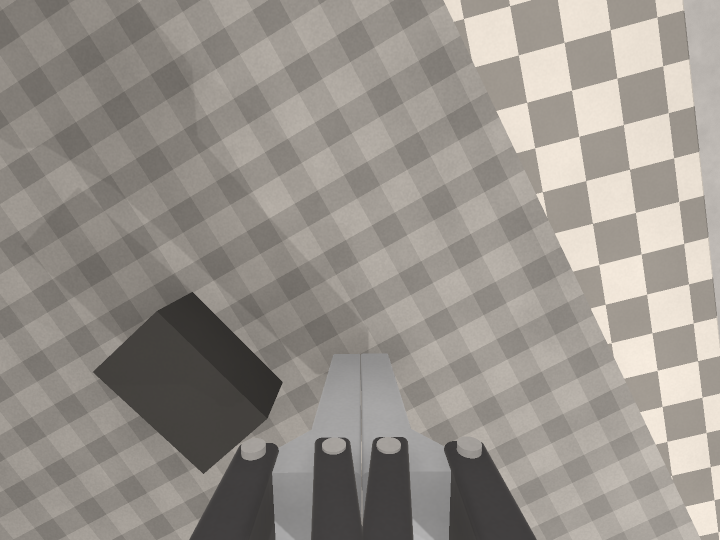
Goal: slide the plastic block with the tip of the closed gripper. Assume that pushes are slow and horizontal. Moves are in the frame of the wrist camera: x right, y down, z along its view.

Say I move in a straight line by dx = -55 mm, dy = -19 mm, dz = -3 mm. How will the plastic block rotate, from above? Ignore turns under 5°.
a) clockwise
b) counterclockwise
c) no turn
b
